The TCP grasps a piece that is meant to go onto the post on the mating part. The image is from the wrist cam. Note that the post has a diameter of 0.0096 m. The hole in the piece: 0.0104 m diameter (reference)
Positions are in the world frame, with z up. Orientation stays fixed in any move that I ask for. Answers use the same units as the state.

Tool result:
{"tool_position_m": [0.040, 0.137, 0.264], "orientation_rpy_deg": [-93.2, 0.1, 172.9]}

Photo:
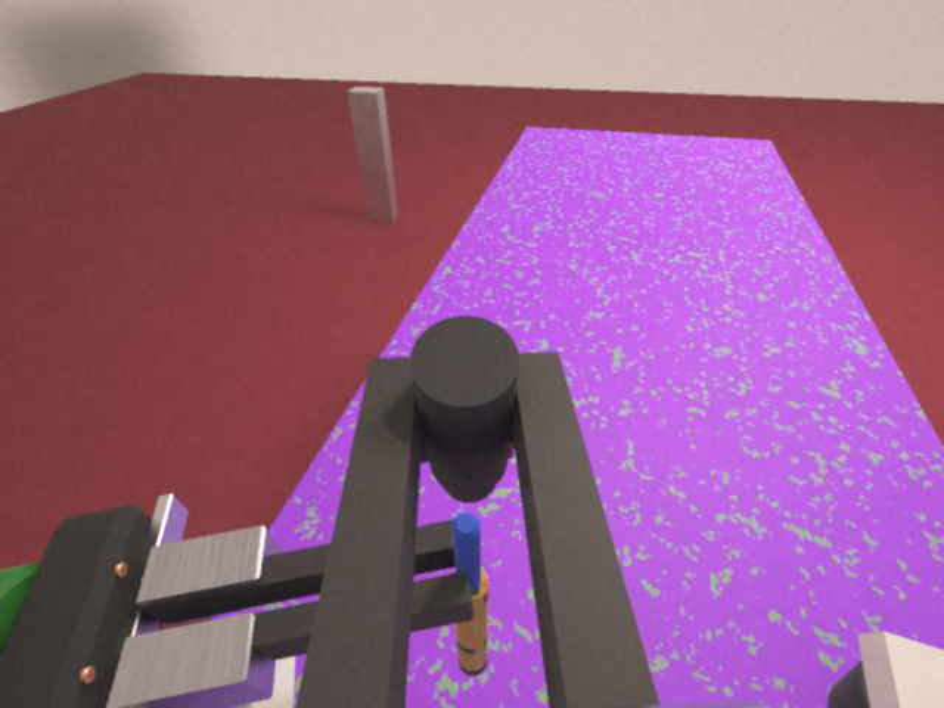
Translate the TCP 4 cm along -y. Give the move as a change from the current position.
[0.000, -0.040, 0.000]
